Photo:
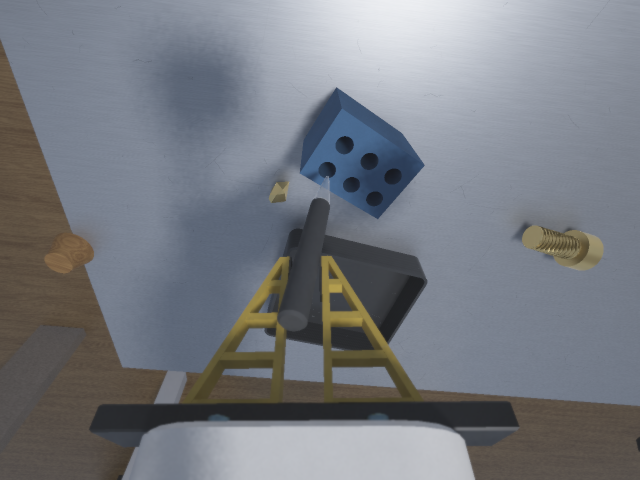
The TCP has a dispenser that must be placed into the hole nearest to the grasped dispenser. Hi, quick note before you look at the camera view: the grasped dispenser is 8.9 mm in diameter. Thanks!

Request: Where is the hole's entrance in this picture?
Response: [327, 170]

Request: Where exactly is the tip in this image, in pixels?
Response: [327, 177]

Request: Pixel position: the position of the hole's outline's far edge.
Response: [327, 178]

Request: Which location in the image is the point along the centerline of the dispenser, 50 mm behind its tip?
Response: [314, 230]

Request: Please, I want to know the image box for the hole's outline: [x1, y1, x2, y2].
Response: [318, 161, 336, 178]

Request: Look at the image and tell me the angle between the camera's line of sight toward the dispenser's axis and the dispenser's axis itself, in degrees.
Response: 26 degrees

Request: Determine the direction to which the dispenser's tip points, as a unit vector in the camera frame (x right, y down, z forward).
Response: [0.14, -0.57, 0.81]

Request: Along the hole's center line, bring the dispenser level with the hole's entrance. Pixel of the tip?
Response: [326, 165]

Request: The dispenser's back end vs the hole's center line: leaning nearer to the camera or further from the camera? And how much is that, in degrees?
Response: Further, 1 degree

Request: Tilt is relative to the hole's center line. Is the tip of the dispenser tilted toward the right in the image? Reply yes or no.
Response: yes

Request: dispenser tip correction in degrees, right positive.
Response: -7

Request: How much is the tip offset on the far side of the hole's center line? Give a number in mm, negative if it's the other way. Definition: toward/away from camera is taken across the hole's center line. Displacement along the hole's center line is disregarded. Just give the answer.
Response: -2.7

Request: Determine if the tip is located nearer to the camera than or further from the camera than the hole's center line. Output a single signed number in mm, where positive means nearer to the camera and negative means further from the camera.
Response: 2.7

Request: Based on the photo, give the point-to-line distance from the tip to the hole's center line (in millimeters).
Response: 2.7 mm

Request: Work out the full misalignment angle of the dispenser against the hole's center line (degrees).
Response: 7 degrees
